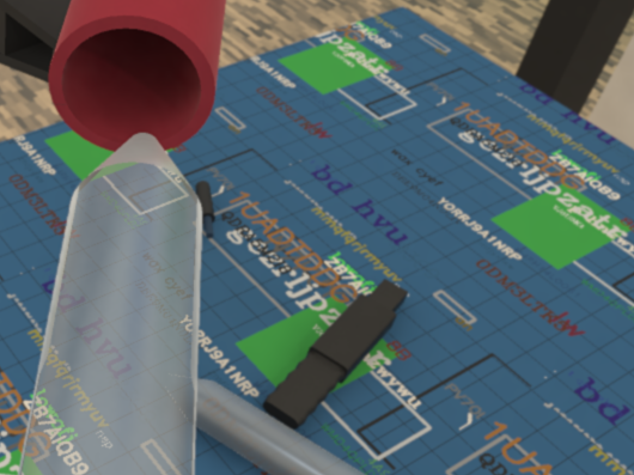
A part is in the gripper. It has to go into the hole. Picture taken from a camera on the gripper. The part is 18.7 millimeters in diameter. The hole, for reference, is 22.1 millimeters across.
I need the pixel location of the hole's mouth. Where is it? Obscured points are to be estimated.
(130, 89)
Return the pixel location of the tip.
(143, 145)
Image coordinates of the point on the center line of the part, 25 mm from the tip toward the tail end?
(131, 255)
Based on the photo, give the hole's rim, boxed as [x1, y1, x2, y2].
[61, 28, 201, 144]
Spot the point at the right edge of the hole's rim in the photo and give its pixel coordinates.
(199, 103)
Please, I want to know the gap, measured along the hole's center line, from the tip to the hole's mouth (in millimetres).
8.7
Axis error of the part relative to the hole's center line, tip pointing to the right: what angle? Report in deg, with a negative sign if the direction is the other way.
-3
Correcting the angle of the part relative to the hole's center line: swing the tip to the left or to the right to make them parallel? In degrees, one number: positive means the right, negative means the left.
3
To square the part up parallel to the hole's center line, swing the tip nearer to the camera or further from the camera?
Nearer
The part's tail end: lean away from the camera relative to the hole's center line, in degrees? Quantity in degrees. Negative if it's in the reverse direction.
-4
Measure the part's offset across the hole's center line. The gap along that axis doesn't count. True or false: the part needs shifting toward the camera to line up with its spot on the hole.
True
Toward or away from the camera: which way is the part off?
Away from the camera
